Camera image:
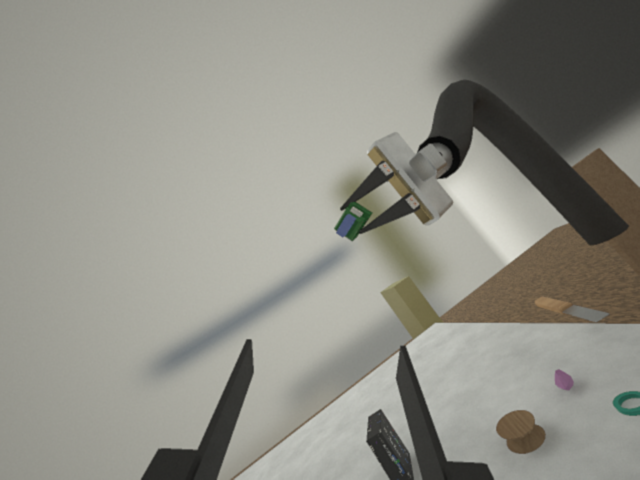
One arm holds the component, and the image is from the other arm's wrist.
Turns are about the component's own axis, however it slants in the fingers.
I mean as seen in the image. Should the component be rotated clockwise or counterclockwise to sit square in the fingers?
Clockwise
